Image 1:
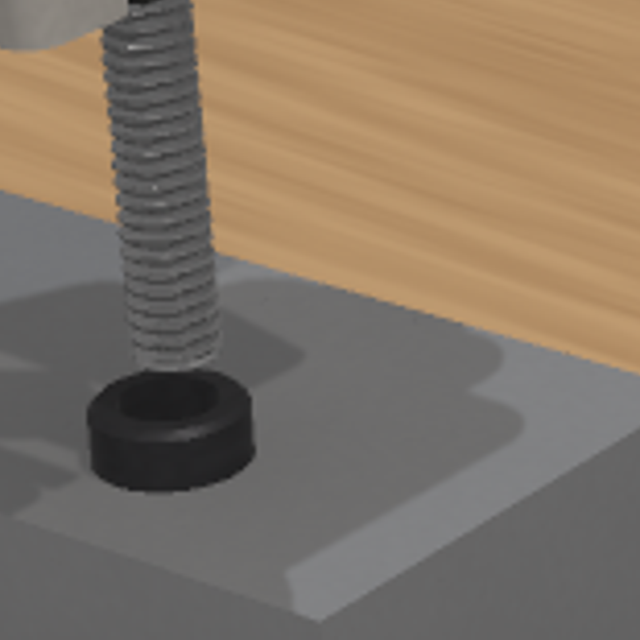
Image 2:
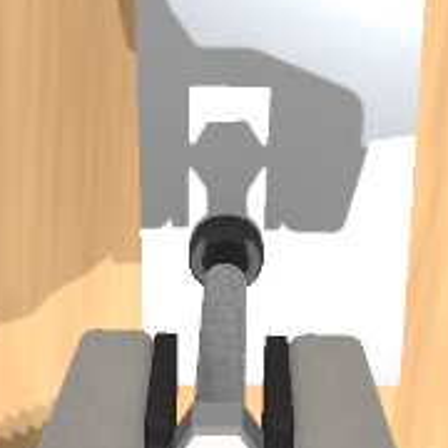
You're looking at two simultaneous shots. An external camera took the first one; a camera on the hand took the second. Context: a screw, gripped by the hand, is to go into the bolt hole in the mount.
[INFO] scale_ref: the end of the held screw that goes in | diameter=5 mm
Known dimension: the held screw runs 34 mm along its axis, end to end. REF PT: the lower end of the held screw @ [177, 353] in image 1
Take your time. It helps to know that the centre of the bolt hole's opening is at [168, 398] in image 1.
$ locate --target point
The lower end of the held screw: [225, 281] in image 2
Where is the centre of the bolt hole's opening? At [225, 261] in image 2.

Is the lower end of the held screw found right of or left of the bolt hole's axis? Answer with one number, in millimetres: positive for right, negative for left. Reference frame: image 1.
1
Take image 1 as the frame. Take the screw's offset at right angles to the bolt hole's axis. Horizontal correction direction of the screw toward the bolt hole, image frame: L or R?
L
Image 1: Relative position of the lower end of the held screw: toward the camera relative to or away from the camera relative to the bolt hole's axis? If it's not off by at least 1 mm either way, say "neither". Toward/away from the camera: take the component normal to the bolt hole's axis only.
neither
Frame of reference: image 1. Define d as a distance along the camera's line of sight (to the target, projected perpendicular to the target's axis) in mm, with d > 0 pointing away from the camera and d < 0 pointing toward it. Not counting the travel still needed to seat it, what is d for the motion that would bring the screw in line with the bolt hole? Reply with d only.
1
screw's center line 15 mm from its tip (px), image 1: [152, 89]
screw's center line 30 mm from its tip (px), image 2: [218, 443]
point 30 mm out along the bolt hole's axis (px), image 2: [222, 415]
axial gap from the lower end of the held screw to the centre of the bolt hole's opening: 3 mm
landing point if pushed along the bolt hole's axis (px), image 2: [225, 269]
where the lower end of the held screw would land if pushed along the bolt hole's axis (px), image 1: [181, 403]
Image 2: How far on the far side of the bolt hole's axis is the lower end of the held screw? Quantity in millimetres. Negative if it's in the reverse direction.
1
